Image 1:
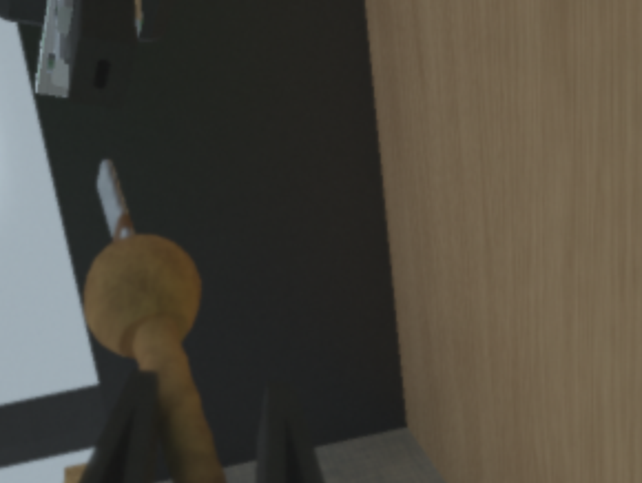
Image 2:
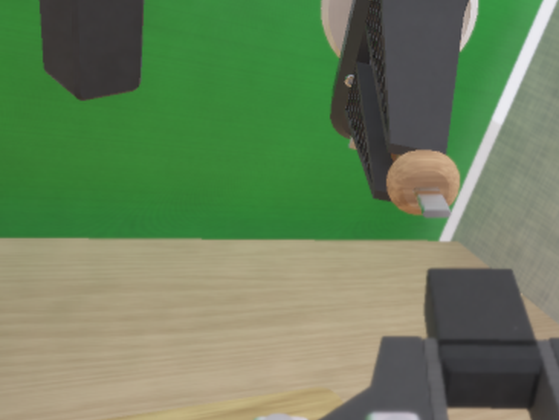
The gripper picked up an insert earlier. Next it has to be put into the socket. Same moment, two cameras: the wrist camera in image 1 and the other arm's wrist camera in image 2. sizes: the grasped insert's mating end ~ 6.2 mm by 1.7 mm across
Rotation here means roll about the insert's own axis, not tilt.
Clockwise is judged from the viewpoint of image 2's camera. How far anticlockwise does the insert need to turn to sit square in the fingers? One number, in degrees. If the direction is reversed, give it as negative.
-13

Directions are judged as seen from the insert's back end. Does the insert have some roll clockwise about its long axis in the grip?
Yes

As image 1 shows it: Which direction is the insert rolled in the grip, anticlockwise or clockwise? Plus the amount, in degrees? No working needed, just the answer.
13° clockwise
